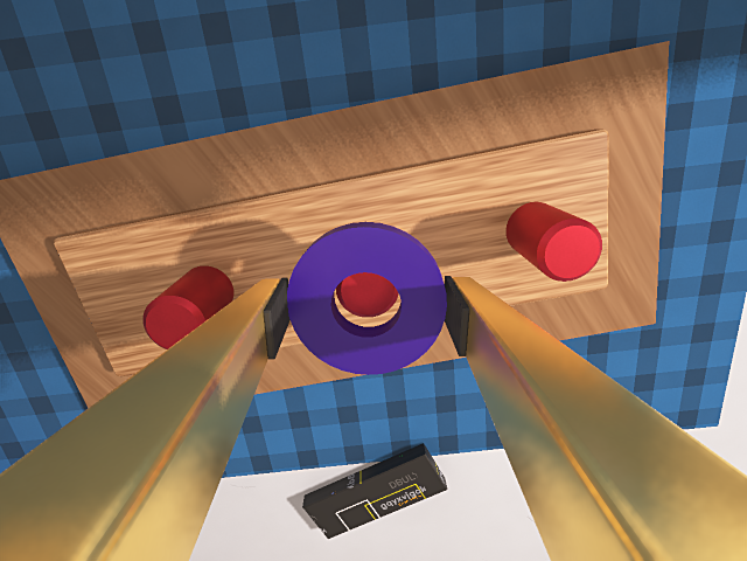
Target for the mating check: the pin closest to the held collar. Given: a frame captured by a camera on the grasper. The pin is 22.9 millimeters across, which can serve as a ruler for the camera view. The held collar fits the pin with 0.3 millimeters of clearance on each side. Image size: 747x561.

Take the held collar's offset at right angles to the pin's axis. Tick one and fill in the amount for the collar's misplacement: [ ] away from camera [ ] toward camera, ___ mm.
Away from camera, 1.5 mm
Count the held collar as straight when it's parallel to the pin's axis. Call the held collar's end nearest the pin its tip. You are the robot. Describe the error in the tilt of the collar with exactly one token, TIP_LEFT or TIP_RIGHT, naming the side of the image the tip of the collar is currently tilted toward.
TIP_RIGHT
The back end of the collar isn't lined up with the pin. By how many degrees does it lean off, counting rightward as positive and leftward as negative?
-4°
